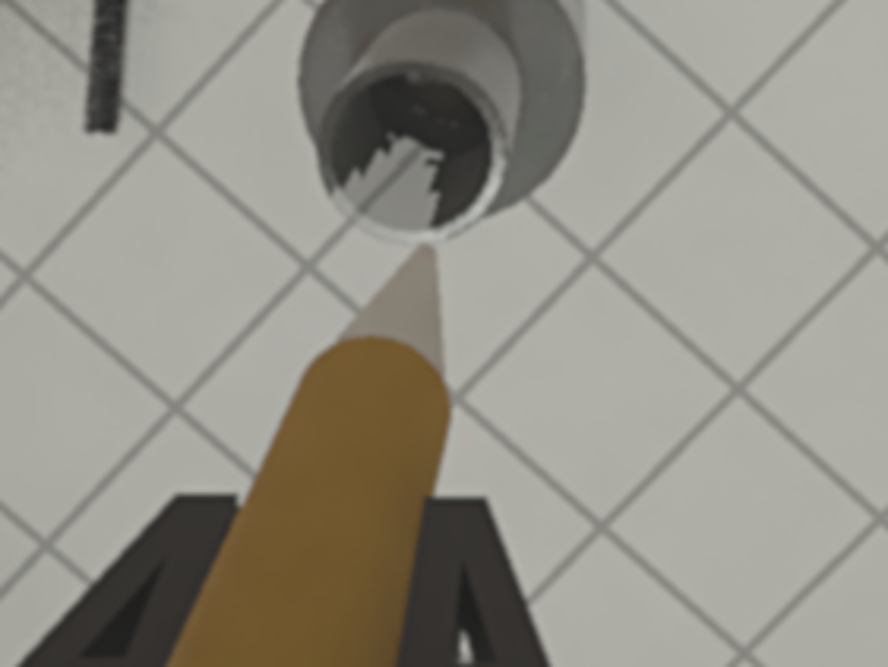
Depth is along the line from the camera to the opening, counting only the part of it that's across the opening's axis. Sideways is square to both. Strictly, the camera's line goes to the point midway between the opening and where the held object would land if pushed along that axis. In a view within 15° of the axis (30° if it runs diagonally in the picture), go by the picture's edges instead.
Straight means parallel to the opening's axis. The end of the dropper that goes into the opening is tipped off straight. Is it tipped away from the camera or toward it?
toward
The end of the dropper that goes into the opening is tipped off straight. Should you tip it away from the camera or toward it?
away
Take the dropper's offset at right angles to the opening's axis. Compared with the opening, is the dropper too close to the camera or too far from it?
Too far
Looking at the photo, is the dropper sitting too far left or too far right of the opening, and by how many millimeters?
Too far right, 4.9 mm
